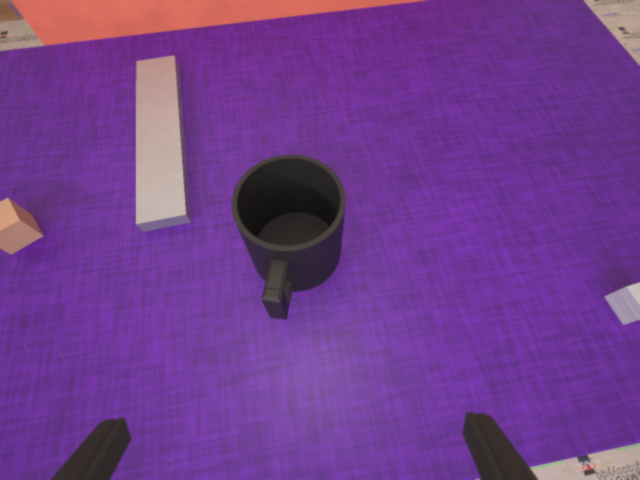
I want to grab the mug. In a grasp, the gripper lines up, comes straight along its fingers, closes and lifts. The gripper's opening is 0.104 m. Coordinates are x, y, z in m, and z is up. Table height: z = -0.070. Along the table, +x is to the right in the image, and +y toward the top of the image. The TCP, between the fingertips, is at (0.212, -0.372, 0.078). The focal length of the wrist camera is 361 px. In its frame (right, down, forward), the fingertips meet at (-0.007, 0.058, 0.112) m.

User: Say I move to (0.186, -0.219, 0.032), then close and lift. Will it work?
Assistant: No.

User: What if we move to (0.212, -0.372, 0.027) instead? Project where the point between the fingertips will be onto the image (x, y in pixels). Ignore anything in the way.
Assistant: (304, 424)

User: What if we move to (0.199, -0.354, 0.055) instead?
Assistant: (267, 373)
